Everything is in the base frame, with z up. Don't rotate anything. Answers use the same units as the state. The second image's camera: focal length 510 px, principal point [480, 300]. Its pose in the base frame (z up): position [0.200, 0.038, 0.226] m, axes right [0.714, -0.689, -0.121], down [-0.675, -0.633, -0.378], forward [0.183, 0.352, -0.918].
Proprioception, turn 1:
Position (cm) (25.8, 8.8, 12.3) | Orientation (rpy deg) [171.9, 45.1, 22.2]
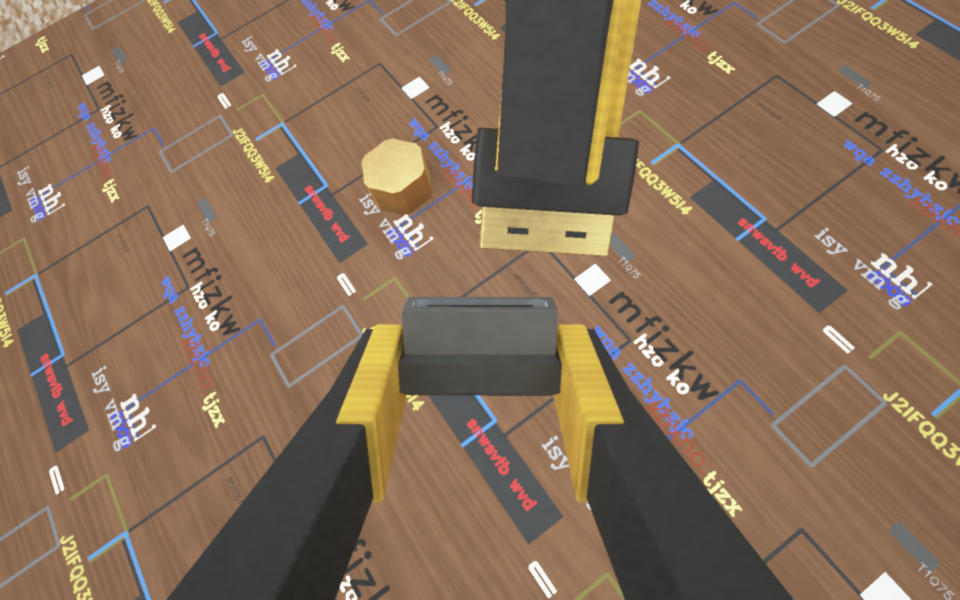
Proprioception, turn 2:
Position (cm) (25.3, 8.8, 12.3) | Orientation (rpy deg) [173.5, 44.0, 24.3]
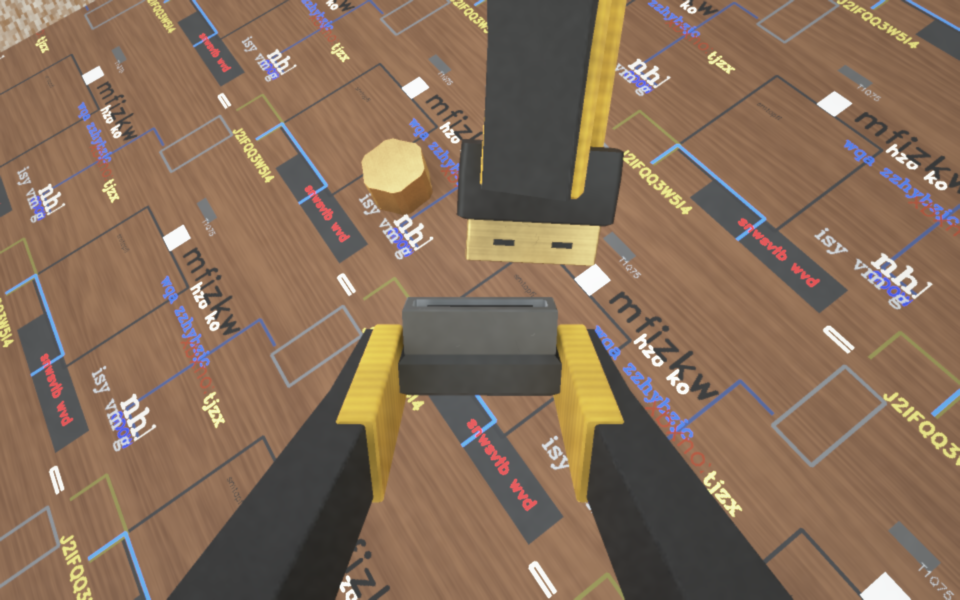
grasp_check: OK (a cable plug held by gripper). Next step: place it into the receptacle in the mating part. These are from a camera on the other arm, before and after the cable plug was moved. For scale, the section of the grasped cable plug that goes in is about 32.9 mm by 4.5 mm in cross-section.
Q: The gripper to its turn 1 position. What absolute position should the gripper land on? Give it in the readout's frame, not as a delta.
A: (25.8, 8.8, 12.3)

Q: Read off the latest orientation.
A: [173.5, 44.0, 24.3]

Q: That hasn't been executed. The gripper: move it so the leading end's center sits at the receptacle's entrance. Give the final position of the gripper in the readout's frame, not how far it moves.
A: (23.6, 8.8, 12.4)
